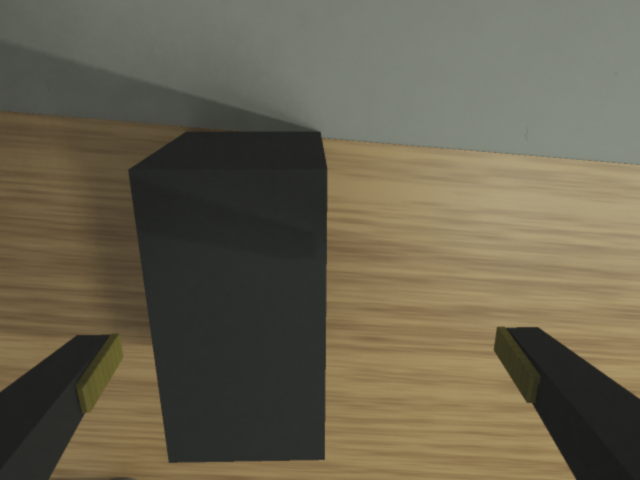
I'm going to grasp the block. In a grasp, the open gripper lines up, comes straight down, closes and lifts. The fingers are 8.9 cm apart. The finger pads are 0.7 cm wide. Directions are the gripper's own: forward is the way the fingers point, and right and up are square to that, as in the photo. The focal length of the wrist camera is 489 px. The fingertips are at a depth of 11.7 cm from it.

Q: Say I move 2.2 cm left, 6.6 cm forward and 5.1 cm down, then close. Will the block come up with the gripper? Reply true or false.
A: true

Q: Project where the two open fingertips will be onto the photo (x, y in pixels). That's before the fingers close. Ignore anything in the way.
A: [142, 362] and [364, 358]

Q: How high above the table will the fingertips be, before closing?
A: 2.9 cm

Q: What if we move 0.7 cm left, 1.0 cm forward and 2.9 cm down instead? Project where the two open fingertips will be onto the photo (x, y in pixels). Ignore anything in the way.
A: [126, 416] and [445, 409]

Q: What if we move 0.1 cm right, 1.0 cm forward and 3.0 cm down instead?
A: [154, 417] and [472, 410]

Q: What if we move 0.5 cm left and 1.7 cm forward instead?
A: [125, 309] and [452, 303]
